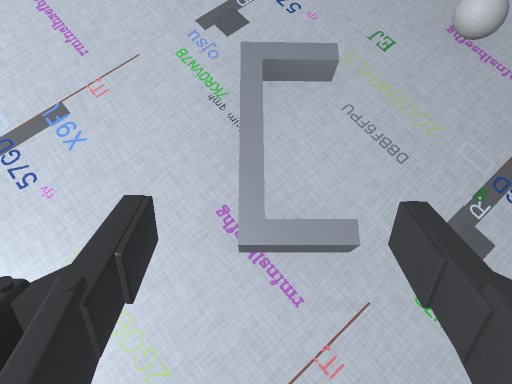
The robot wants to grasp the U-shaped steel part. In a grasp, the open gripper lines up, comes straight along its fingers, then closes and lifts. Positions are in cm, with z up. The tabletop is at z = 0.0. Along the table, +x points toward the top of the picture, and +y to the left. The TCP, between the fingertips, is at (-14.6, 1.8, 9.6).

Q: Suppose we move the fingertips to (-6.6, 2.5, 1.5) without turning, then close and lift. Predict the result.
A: It's held firmly, and lifts cleanly.
